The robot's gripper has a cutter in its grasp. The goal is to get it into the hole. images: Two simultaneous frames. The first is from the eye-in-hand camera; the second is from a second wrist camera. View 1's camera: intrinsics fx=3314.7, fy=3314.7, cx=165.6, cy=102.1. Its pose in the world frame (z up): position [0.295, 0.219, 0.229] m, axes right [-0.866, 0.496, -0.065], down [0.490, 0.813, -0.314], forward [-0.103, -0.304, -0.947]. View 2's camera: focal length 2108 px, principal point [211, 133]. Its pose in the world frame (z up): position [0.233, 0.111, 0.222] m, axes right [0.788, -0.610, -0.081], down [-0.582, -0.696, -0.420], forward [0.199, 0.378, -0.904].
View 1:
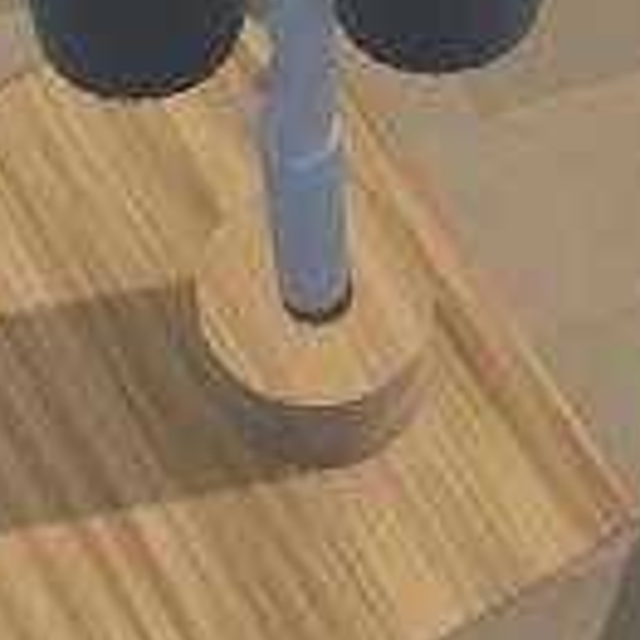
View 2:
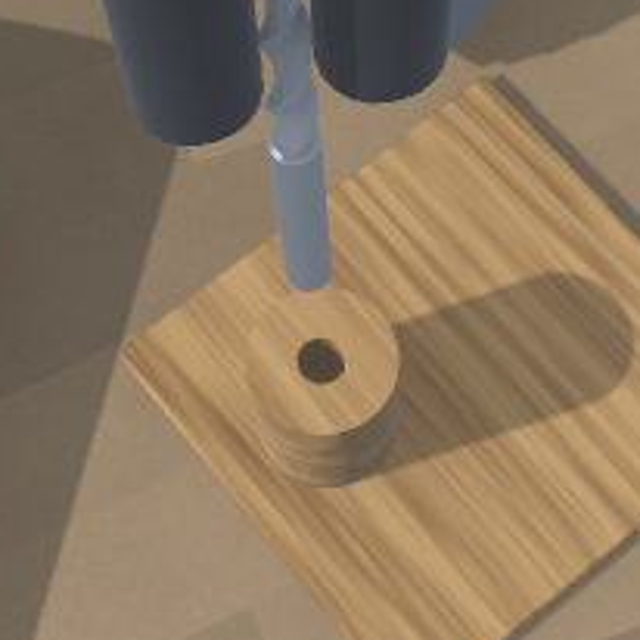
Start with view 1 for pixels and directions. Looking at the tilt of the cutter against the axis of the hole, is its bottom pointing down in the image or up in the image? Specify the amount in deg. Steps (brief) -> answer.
Bottom at [312, 278]
30 mm back along its center line: [298, 123]
If it were straight, that would be at [298, 123]
The difference has a component of 0.0 px down in the image
At about 18.56 px/mm, that's 0.0 / 18.56 = 0.0 mm
Its tail end leans asin(0.0 / 30) = 0° that way
Answer: 0 degrees

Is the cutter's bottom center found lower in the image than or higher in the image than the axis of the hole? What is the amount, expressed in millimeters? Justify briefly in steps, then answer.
Bottom at [312, 278], hole at [315, 289]
Gap along the axis ≈ 15.6 mm
Pushed straight in, it lands at [318, 342]
Its miss has a component of 52.6 px down in the image
Scale that way ≈ 15.04 px/mm
Offset = 52.6 / 15.04 = 3.5 mm
Answer: lower, 3.5 mm

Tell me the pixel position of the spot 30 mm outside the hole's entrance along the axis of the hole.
[303, 150]

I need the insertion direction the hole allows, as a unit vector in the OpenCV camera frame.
[0.07, 0.31, 0.95]

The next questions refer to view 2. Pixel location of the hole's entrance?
[321, 360]

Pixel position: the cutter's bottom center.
[308, 271]

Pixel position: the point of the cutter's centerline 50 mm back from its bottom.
[281, 21]

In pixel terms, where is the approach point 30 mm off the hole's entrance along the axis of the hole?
[310, 248]

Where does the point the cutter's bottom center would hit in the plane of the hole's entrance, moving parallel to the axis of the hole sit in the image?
[314, 327]
